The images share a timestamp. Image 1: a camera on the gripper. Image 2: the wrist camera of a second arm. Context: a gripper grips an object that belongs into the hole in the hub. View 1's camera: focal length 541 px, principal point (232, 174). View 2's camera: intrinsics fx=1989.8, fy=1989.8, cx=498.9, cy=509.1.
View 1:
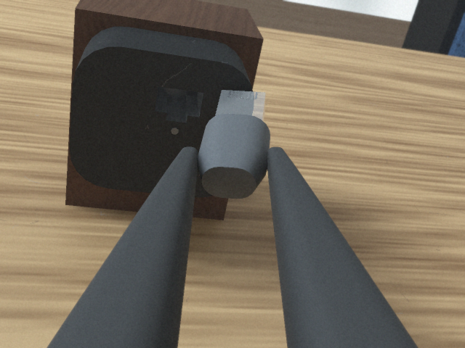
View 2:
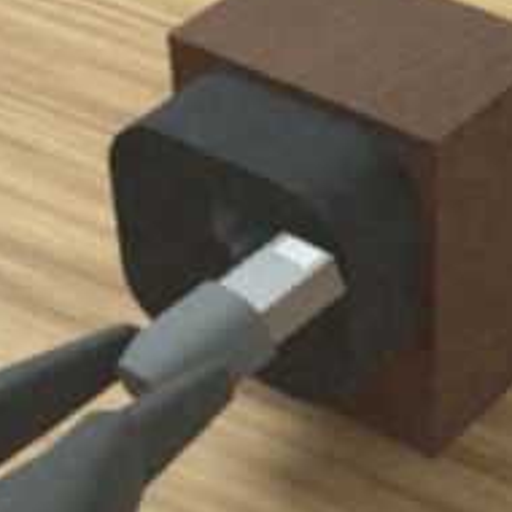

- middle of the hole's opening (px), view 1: (179, 102)
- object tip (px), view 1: (243, 101)
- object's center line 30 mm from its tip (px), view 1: (230, 171)
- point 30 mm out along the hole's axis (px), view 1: (182, 154)
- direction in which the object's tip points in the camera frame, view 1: [0.11, -0.63, 0.77]
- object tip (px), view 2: (315, 260)
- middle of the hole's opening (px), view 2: (243, 233)
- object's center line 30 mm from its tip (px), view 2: (164, 377)
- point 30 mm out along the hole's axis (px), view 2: (112, 331)
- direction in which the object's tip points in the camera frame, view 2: [0.70, -0.61, 0.38]
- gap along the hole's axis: 2.7 mm
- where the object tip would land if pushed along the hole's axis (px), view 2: (326, 251)
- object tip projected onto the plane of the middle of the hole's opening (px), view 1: (242, 97)
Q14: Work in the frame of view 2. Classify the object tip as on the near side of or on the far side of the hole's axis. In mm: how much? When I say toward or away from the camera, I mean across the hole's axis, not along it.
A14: near side, 13.9 mm
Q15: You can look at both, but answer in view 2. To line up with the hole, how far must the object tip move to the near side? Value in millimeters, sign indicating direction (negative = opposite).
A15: -13.9
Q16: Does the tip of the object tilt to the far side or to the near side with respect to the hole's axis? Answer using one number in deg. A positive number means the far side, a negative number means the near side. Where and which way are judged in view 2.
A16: -15
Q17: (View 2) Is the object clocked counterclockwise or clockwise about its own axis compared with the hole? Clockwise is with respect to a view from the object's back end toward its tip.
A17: counterclockwise
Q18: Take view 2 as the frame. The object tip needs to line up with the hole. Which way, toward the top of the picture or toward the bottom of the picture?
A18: up
